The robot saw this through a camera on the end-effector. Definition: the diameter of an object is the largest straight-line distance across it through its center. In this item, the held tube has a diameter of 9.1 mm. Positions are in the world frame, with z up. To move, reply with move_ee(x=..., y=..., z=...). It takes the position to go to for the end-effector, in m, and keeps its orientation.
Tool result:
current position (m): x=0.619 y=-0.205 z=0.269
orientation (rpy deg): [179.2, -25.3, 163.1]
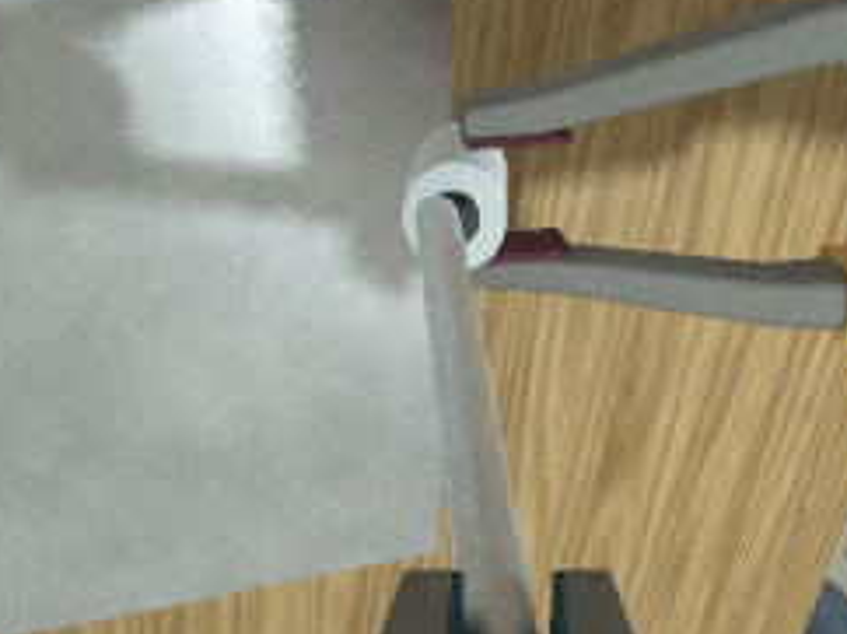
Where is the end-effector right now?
x=0.619 y=-0.205 z=0.269
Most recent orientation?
[179.2, -25.3, 163.1]
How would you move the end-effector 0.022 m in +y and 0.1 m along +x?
move_ee(x=0.719, y=-0.183, z=0.269)
